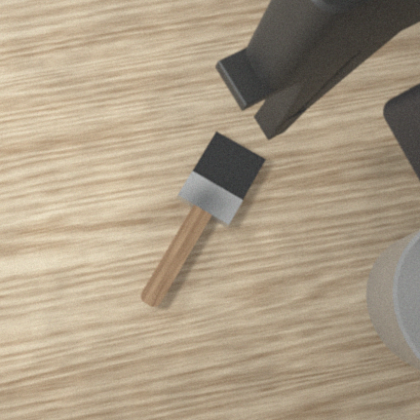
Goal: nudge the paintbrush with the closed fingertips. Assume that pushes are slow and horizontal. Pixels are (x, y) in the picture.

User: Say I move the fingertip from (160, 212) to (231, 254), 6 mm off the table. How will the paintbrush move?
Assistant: It slides, and turns counterclockwise by about 45° (seen from above).
